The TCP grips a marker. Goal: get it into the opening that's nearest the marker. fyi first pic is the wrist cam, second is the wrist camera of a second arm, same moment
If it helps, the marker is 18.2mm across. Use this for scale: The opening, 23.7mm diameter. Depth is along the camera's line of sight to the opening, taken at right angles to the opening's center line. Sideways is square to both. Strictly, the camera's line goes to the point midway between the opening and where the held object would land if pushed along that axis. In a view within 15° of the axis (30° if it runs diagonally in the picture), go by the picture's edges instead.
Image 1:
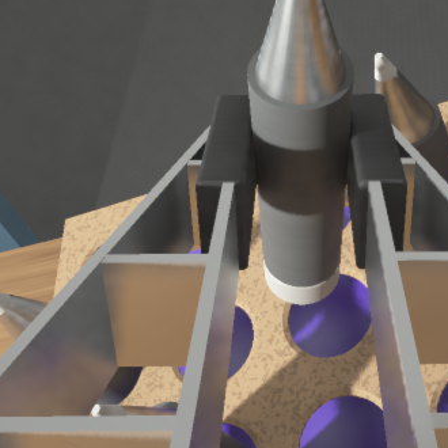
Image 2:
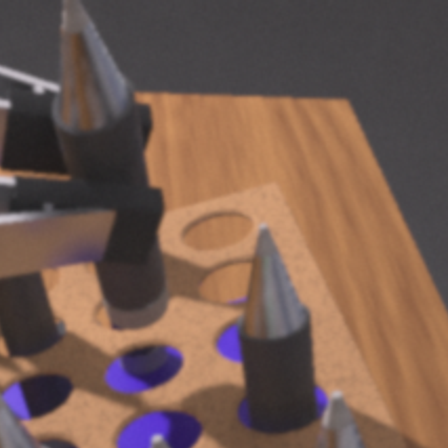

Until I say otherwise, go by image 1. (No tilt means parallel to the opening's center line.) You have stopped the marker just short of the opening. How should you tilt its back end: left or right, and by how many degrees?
Left, 18°

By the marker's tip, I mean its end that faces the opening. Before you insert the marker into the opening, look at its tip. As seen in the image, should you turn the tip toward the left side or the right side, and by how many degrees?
The right side, 18 degrees

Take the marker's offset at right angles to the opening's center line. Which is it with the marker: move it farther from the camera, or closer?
Move it closer to the camera, 1.6 mm.
